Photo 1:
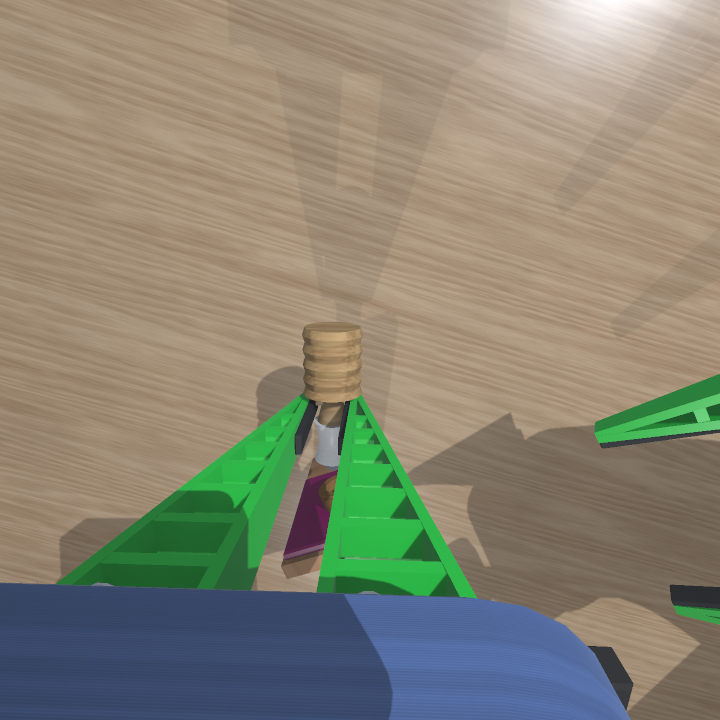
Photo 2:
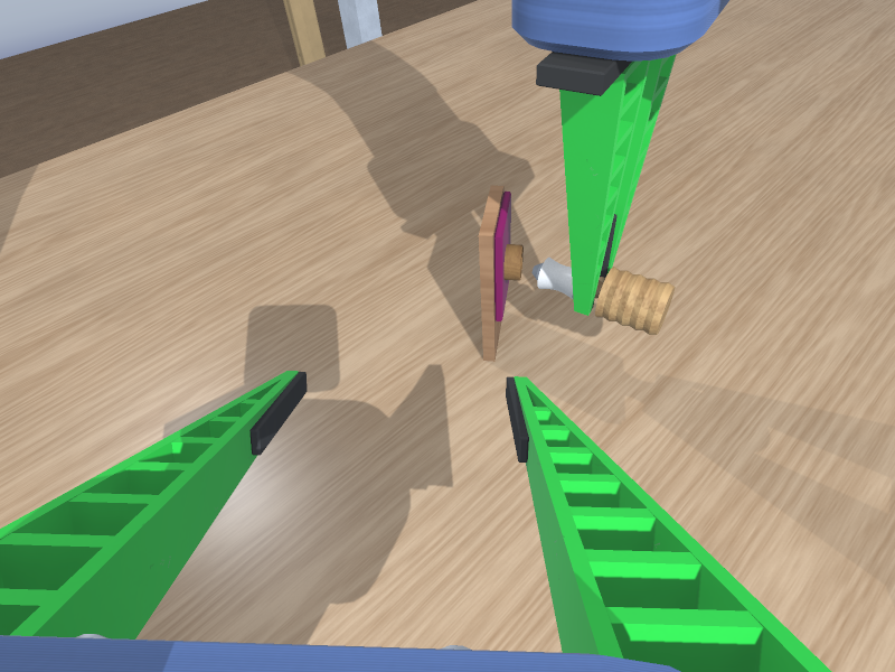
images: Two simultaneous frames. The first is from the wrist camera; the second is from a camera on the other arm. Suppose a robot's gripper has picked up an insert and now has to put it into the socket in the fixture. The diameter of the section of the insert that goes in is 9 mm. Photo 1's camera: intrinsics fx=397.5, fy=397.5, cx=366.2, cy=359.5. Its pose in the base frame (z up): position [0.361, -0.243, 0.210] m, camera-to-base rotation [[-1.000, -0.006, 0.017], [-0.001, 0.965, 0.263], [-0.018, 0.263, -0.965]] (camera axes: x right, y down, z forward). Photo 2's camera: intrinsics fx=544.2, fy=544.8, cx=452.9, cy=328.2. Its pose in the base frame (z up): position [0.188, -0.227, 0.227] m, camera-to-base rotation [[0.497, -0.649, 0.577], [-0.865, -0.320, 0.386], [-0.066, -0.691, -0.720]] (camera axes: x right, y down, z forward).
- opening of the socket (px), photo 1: (336, 484)
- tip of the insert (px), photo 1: (333, 468)
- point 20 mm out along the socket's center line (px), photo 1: (320, 445)
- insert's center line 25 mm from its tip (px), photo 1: (332, 415)
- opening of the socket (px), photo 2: (521, 262)
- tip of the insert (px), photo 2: (534, 269)
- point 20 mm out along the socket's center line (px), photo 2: (563, 265)
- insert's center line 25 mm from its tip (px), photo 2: (582, 285)
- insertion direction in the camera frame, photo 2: [-0.98, -0.09, 0.17]
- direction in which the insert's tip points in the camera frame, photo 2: [-0.86, -0.33, 0.40]
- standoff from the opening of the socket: 6.1 mm
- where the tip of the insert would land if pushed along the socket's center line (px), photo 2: (521, 268)
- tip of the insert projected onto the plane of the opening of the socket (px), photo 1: (337, 479)
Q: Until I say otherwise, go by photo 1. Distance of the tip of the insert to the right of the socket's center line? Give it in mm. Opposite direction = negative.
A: +1.3
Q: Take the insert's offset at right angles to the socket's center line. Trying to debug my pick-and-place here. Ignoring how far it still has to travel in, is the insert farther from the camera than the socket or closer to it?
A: Farther
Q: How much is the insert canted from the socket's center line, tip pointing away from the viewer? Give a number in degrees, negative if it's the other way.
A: +7
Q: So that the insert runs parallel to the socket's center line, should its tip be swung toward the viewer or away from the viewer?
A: toward
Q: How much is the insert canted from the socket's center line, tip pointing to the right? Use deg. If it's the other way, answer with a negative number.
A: -20
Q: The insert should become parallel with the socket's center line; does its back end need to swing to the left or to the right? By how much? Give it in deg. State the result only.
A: 20° left
